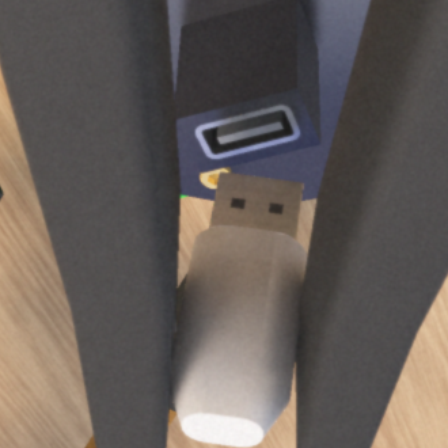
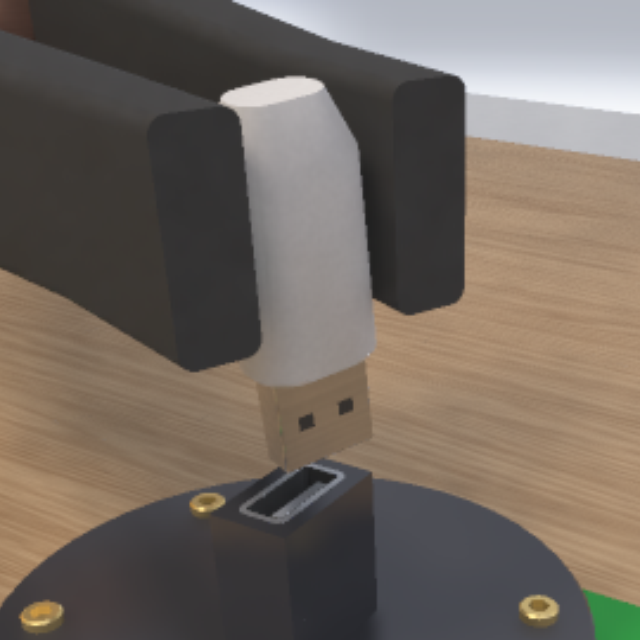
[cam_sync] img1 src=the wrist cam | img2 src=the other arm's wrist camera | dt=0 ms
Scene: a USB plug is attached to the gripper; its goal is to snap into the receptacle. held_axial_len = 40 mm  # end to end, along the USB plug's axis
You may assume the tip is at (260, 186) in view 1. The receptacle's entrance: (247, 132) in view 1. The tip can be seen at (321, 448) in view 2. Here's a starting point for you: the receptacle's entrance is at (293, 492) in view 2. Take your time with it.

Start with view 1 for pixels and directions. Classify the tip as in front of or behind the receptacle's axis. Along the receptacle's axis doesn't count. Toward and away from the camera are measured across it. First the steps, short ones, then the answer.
View 1: tip at (260, 186), receptacle at (247, 132)
View 2: tip at (321, 448), receptacle at (293, 492)
Let g be the gap along the axis, d the offset away from view 1's camera, and s the offset to the right in view 1
s ≈ 2.0 mm
In view 1 it looks 7.5 mm out along the axis: 0.68 g + 0.74 d - 0.01 s = 7.5
In view 2 it looks 4.9 mm out along the axis: 0.87 g - 0.42 d + 0.25 s = 4.9
Solving: g = 6.9 mm, d = 3.8 mm
Final answer: Behind
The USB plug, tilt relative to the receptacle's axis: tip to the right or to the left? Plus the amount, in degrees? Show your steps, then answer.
Tip at (260, 186)
30 mm back along its center line: (233, 359)
If it were straight, that would be at (257, 355)
The difference has a component of 24.3 px to the left
At about 7.89 px/mm, that's 24.3 / 7.89 = 3.1 mm
Its back end leans asin(3.1 / 30) = 6° that way, so its tip points to the right
Final answer: Right, 6°
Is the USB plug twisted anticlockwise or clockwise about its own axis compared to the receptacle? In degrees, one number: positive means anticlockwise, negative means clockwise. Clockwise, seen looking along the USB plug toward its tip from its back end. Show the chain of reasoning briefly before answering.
Across its tip, its midline runs from (218, 180) to (302, 192)
Matched to the receptacle, that would run from (221, 192) to (300, 180)
So it's rolled about 24° clockwise
Final answer: -24
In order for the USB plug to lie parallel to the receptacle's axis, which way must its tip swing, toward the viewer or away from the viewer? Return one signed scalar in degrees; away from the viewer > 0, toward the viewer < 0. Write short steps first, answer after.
If it were straight, the USB plug would be seen about 45° from end-on
It's seen about 48° from end-on
Its back end leans 48 - 45 = 3° away from the viewer, so its tip points toward the viewer
Final answer: 3
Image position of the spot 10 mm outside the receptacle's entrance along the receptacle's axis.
(246, 181)
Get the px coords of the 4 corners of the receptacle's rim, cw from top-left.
(199, 130), (284, 108), (295, 134), (212, 155)
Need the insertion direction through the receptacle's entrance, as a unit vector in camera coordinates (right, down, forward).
[0.01, -0.77, 0.64]
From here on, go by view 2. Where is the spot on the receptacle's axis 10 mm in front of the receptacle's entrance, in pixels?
(287, 418)
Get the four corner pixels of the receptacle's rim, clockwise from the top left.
(244, 509), (306, 466), (339, 475), (279, 520)
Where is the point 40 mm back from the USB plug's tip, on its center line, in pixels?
(273, 96)
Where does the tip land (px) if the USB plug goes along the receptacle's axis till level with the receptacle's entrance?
(324, 499)
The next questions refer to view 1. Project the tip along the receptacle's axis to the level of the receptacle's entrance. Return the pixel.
(261, 152)
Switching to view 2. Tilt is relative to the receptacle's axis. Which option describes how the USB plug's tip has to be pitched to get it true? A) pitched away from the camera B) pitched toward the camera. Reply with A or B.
B
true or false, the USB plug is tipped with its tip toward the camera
false
